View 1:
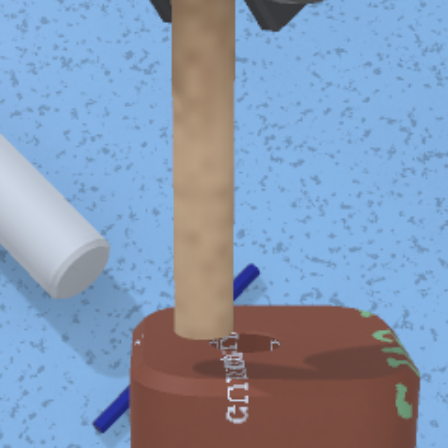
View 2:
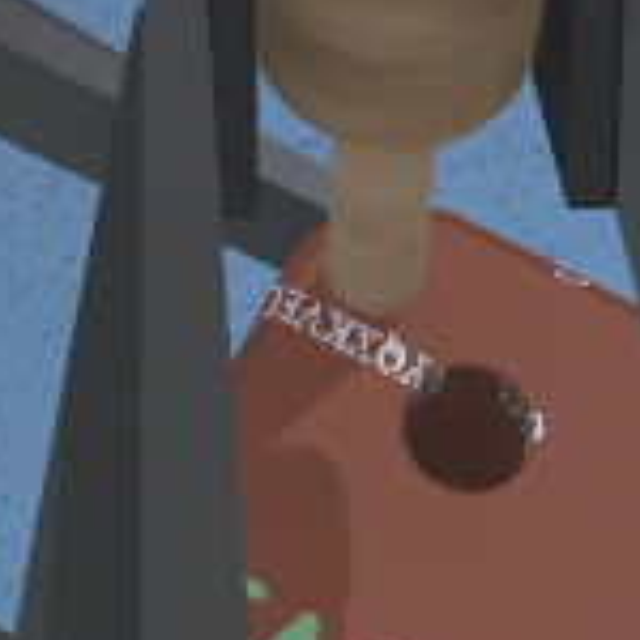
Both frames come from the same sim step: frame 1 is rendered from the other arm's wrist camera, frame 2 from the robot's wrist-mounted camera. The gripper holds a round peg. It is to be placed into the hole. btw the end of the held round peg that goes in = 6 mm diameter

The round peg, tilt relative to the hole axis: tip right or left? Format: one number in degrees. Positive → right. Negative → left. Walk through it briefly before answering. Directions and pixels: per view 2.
Tip at (374, 268)
30 mm back along its center line: (391, 51)
If it were straight, that would be at (406, 67)
The difference has a component of 18.0 px left
At about 18.88 px/mm, that's 18.0 / 18.88 = 1.0 mm
Its back end leans asin(1.0 / 30) = 2° that way, so its tip points right
So: 2
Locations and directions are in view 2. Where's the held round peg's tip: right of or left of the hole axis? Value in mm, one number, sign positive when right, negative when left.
-7.6
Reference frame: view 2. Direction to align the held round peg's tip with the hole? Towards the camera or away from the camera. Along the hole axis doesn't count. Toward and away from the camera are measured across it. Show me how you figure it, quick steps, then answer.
View 2: tip at (374, 268), hole at (468, 427)
View 1: tip at (203, 330), hole at (245, 341)
Let g be the gap along the axis, d the offset away from view 2's camera, and s the offset to the right in view 2
s ≈ -7.6 mm
In view 2 it looks 7.5 mm out along the axis: 0.31 g + 0.95 d + 0.06 s = 7.5
In view 1 it looks 1.0 mm out along the axis: 0.96 g - 0.09 d + 0.27 s = 1.0
Solving: g = 3.8 mm, d = 7.1 mm
So: Towards
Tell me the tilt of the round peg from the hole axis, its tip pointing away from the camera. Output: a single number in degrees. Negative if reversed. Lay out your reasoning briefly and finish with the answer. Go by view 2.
Tip at (374, 268)
30 mm back along its center line: (391, 51)
If it were straight, that would be at (406, 67)
The difference has a component of 12.3 px away from the camera
At about 17.24 px/mm, that's 12.3 / 17.24 = 0.7 mm
Its back end leans asin(0.7 / 30) = 1° that way, so its tip points towards the camera
So: -1
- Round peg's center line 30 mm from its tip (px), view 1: (203, 28)
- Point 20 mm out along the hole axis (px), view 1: (249, 159)
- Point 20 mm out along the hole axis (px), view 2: (497, 315)
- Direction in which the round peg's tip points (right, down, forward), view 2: [0.01, 0.56, 0.83]
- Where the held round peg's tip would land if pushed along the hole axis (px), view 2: (371, 290)
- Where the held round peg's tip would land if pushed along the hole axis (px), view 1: (203, 366)
